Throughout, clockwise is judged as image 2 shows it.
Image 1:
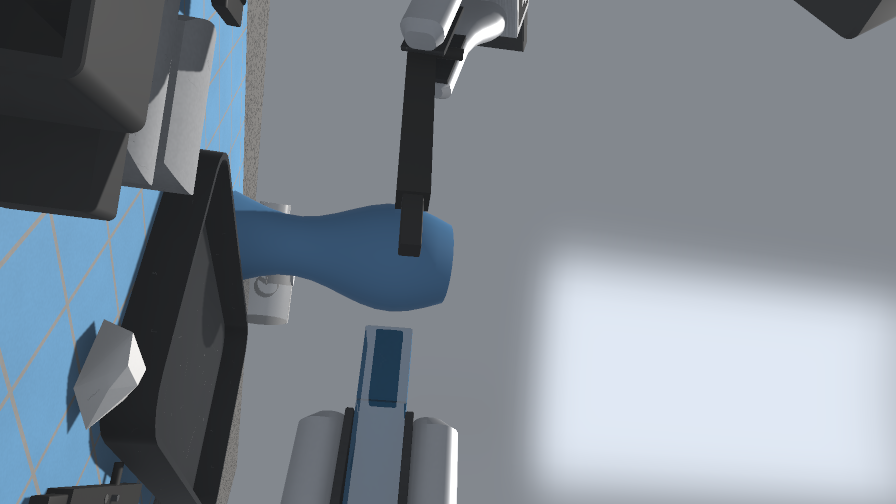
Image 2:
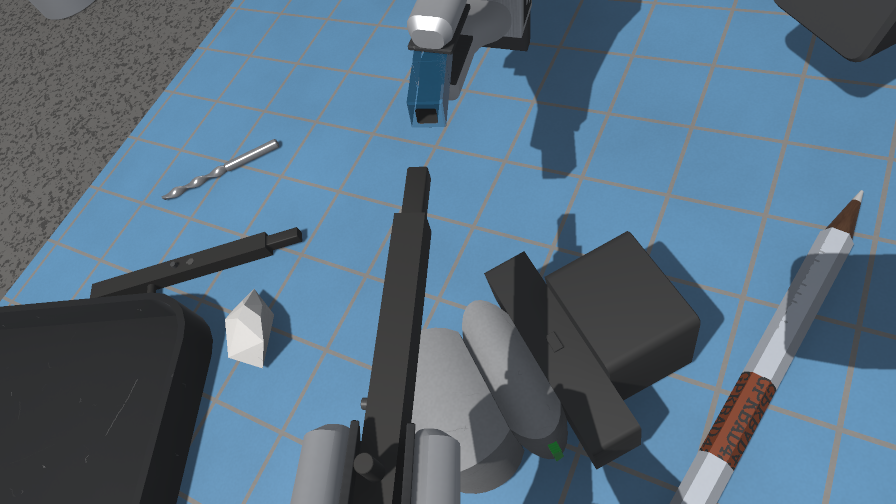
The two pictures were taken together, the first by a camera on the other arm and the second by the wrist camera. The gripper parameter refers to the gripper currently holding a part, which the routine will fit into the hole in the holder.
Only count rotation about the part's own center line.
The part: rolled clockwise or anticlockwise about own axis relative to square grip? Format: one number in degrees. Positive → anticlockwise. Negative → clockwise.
13
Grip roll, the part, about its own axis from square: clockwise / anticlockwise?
anticlockwise
